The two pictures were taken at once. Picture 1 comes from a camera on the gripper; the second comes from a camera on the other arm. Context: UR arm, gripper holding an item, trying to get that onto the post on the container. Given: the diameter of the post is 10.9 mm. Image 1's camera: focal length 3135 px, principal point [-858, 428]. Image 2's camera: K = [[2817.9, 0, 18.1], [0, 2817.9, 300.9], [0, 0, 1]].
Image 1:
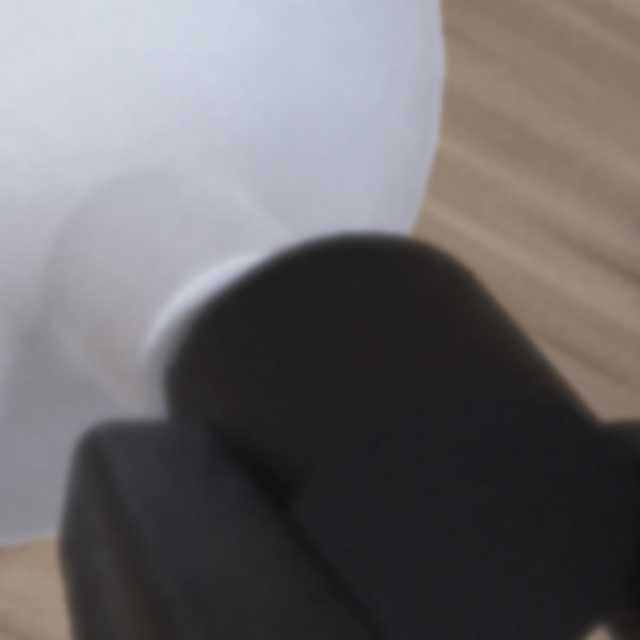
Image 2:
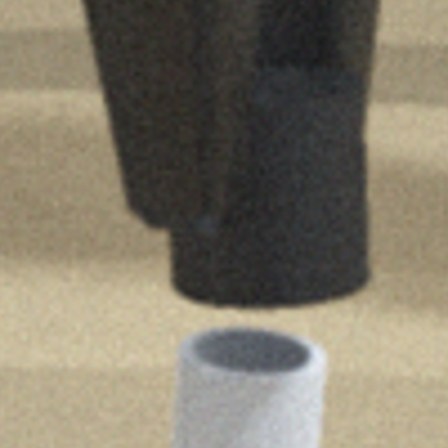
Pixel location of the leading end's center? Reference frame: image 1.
[332, 379]
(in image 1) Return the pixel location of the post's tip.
[261, 369]
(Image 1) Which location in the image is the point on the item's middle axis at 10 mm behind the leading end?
[415, 493]
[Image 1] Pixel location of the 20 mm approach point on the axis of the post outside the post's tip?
[450, 538]
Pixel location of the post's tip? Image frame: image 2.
[251, 351]
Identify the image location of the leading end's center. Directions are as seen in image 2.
[271, 285]
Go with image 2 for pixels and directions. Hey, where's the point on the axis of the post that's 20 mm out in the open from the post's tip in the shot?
[270, 88]
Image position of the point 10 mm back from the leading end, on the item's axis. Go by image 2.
[265, 150]
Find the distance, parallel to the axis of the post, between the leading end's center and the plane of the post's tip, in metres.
0.006 m
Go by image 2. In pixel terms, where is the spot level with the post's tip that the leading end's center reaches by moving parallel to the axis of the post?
[265, 358]
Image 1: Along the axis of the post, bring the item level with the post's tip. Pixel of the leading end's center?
[283, 337]
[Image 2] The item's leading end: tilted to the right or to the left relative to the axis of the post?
right
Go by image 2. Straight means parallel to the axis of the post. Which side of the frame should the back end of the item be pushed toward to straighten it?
Right
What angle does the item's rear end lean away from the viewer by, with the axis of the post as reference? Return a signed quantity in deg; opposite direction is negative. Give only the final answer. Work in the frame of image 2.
5
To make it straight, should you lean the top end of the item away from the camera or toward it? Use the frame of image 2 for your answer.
toward
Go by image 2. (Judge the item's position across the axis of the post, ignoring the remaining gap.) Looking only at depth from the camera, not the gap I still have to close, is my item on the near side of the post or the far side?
It's on the near side.
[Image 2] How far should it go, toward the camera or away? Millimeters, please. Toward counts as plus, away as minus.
-1 mm
